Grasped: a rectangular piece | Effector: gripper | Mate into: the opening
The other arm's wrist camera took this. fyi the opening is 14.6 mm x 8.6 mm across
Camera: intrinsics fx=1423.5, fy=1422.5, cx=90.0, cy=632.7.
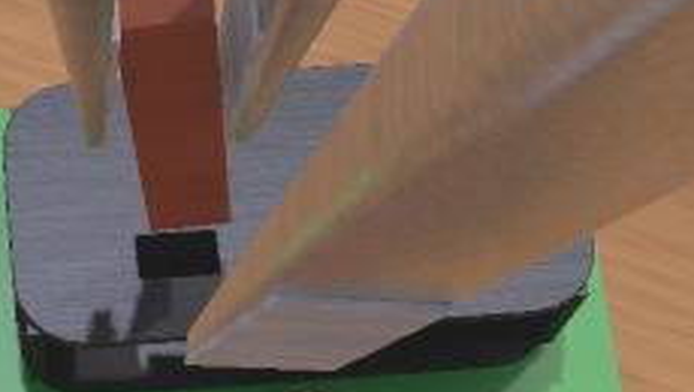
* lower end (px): (189, 206)
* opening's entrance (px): (177, 254)
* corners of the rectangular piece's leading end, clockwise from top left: (147, 190), (227, 181), (231, 222), (150, 232)
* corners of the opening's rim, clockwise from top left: (135, 235), (215, 230), (220, 273), (139, 279)
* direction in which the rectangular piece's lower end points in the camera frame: [0.13, 0.20, 0.97]
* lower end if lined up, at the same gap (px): (184, 207)
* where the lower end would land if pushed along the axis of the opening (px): (181, 253)

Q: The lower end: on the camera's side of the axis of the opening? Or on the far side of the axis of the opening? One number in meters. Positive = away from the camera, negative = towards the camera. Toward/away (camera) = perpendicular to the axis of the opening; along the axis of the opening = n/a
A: 0.000

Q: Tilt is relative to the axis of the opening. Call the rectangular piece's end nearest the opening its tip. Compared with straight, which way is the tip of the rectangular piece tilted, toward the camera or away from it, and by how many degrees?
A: Away from the camera, 2°

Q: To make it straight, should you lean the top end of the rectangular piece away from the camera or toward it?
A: away

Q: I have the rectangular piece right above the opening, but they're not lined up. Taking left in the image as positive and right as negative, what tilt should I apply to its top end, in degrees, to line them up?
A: -8°

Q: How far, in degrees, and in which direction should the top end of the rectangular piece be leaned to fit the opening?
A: 8° to the right
